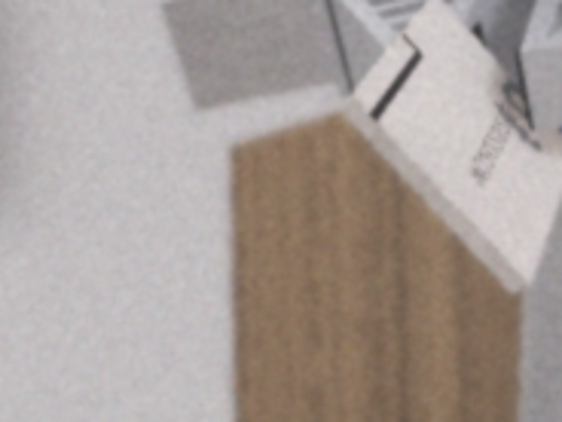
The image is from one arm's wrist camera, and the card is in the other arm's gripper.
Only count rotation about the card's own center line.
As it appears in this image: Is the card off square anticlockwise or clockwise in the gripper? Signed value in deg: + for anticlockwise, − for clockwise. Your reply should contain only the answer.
30
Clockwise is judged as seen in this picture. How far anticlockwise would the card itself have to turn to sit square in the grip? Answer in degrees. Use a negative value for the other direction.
-30
